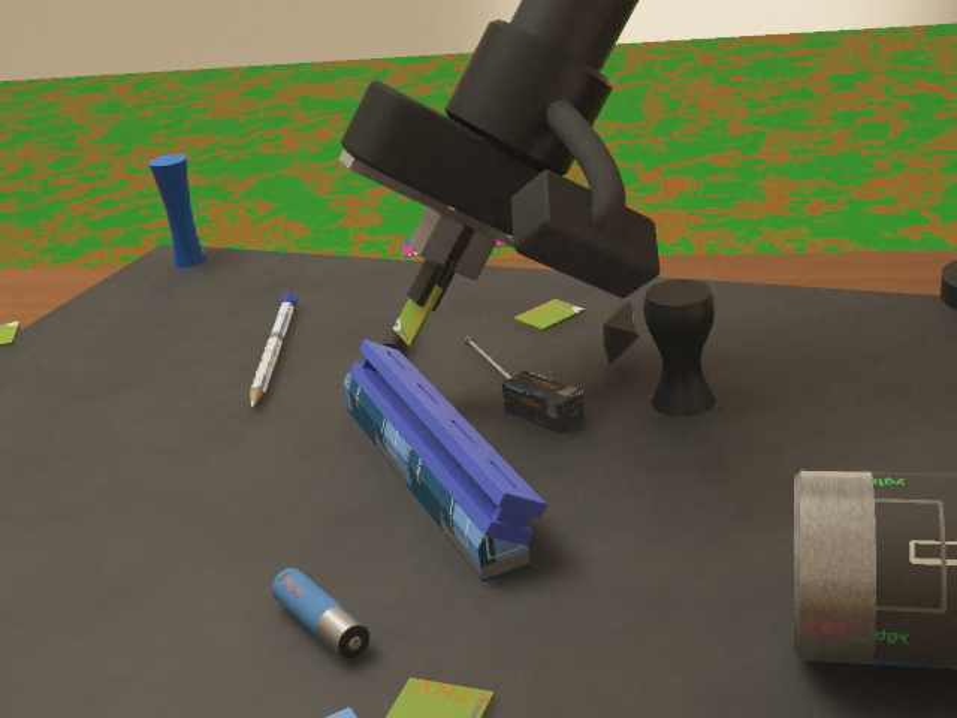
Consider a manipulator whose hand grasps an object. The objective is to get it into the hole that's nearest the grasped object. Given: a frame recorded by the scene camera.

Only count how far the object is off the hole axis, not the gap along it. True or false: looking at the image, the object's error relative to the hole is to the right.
False

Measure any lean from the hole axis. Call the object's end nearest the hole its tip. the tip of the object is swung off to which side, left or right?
left

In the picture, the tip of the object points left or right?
left

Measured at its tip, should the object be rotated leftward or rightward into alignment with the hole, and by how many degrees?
Rightward, 4°
